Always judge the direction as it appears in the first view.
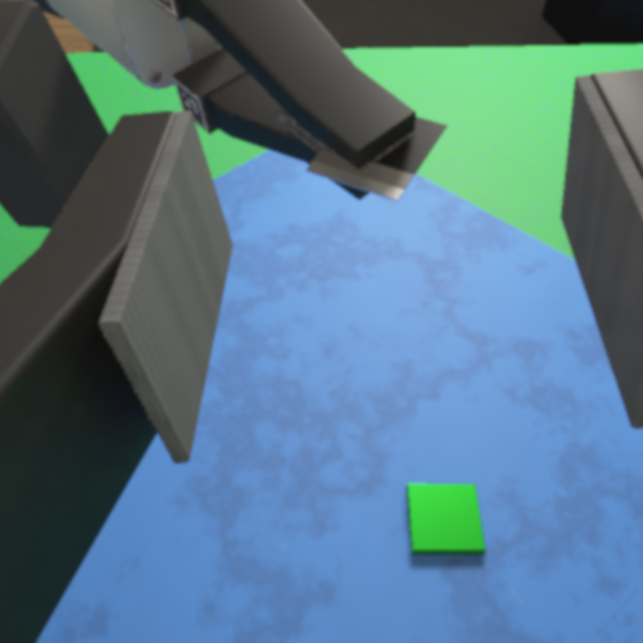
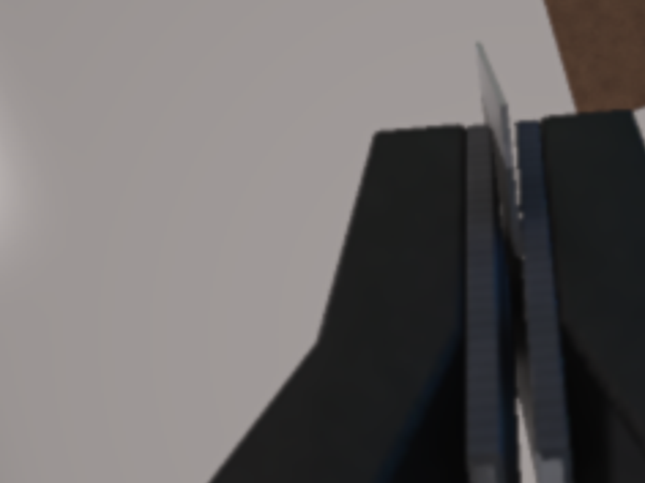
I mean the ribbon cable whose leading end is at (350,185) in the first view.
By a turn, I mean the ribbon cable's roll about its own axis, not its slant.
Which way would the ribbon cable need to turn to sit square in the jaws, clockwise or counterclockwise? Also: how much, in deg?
5 deg clockwise
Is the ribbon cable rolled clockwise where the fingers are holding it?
no
